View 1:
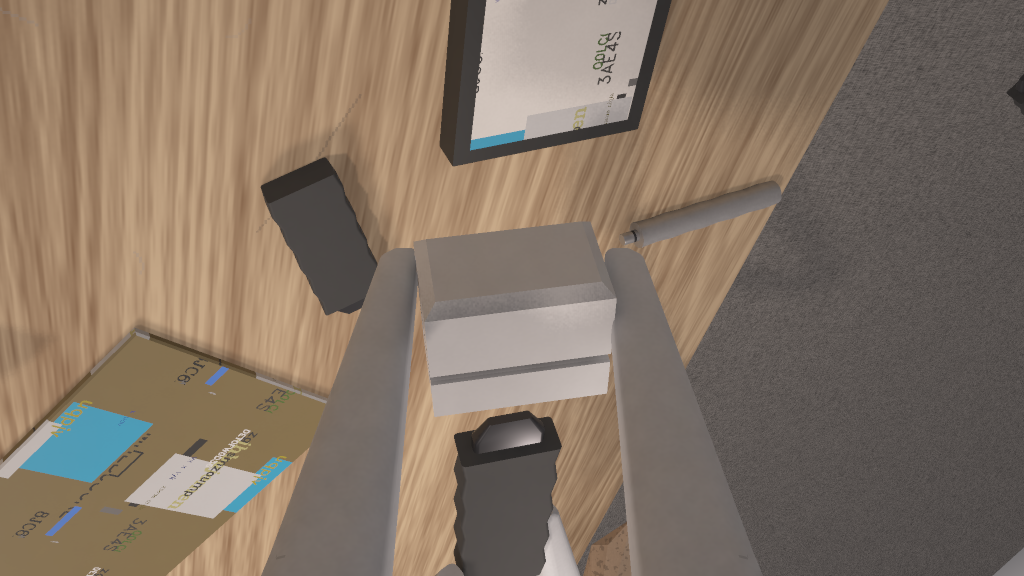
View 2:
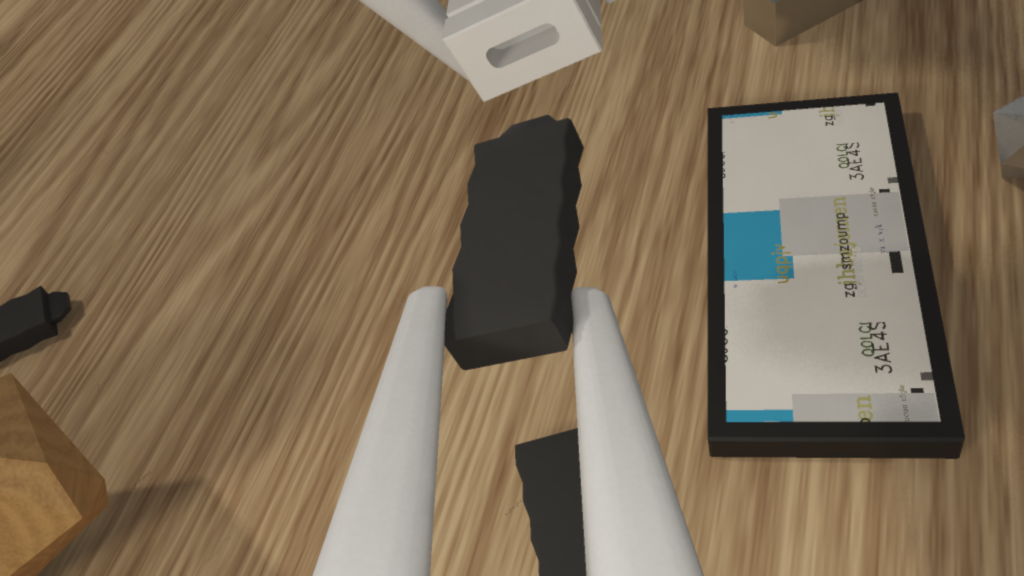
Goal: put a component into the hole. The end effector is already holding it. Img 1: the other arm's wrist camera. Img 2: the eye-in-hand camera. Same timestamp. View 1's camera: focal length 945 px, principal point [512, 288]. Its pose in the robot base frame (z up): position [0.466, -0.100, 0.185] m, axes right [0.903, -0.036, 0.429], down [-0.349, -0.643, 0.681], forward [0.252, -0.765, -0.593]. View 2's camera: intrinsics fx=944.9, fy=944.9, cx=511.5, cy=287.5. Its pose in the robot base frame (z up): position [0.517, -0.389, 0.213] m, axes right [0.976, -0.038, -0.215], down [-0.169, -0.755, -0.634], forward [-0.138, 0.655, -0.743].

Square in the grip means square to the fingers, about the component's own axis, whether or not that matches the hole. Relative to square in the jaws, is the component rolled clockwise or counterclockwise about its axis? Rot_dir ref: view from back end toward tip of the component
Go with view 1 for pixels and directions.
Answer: counterclockwise

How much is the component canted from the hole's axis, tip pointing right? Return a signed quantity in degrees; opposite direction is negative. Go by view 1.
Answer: 3

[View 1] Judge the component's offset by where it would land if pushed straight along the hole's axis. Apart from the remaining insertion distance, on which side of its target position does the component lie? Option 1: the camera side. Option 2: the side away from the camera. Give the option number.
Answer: 2

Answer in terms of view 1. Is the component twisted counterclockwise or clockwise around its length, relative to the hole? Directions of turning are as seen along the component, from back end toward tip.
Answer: clockwise
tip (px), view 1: [509, 417]
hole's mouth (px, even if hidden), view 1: [512, 366]
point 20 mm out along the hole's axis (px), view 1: [513, 438]
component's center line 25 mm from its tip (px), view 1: [504, 494]
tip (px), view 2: [531, 123]
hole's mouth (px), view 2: [522, 46]
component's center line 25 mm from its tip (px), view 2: [520, 213]
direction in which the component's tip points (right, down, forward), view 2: [0.08, -0.74, 0.67]
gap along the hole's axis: 20.3 mm
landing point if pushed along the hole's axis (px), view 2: [533, 64]
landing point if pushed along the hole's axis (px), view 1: [508, 344]

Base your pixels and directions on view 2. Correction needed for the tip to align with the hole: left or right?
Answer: left
